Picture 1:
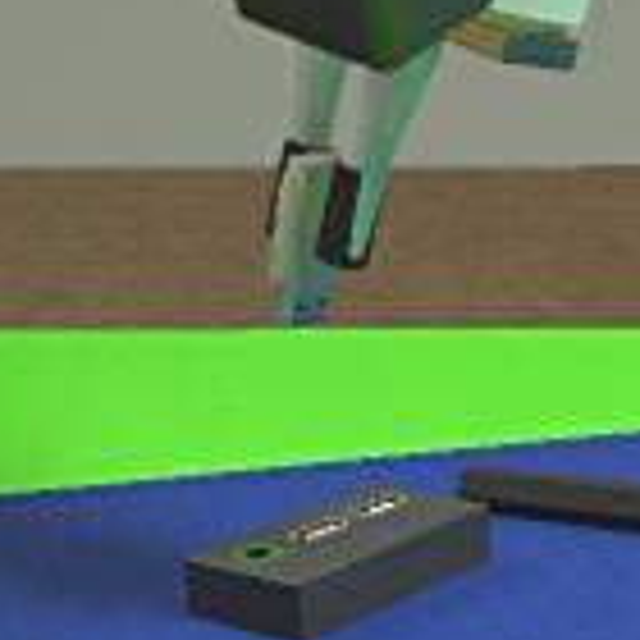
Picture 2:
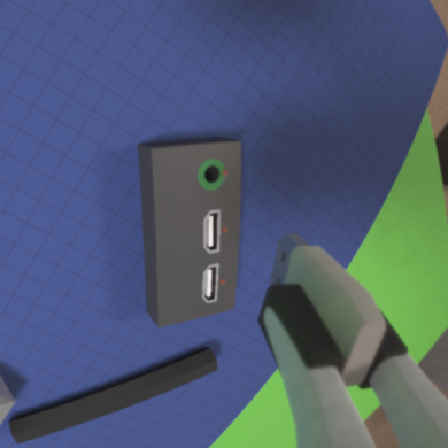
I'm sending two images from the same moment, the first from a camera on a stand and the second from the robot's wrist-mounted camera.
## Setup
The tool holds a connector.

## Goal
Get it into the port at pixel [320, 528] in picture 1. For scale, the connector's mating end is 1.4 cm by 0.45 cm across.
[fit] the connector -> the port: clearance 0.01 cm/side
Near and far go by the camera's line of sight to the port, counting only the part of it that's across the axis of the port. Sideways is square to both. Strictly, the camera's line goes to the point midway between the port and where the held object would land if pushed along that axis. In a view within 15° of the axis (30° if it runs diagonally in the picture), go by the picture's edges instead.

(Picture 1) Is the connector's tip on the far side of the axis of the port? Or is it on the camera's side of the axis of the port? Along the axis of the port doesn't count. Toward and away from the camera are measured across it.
Camera's side
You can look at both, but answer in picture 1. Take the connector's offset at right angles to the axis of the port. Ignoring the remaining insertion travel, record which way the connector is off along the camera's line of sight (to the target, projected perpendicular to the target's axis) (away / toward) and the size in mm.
Toward, 14.7 mm
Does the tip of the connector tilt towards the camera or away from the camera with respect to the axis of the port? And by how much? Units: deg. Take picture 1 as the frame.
7.8° away
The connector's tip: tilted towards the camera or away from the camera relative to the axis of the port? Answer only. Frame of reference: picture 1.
Away
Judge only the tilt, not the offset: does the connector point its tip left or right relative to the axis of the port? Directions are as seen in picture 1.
Left
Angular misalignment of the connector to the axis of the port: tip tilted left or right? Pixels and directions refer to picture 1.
Left
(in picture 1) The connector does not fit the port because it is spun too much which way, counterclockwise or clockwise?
clockwise
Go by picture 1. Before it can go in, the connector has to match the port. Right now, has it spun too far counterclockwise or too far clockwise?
clockwise
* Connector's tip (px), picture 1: (301, 320)
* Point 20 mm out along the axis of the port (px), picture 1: (314, 442)
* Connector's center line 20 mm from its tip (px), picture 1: (313, 228)
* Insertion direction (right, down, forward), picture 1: [0.01, 0.91, 0.42]
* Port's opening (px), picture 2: (211, 232)
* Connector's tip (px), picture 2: (282, 261)
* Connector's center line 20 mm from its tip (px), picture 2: (322, 308)
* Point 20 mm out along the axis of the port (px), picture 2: (242, 252)
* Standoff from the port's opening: 50.7 mm
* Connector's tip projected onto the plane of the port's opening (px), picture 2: (188, 204)
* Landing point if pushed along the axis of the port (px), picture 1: (318, 548)
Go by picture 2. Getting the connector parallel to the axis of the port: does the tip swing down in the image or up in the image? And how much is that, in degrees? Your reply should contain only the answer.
9.0° down
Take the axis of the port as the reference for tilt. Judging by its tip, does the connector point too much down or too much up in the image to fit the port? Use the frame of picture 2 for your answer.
up
